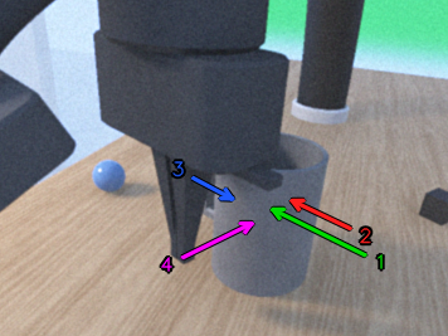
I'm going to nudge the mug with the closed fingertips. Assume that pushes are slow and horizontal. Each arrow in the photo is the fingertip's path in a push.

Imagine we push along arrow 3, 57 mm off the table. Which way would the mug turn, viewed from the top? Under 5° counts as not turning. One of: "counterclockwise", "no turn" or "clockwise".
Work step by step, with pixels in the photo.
The push goes from (193, 178) to (232, 198).
In the photo, it goes mostly right.
The center of mass is at (257, 215). Projected to the push's height, it's at (260, 194).
The push's line passes below the center of mass.
Pushing right, below the center of mass, turns it counterclockwise.
Answer: counterclockwise
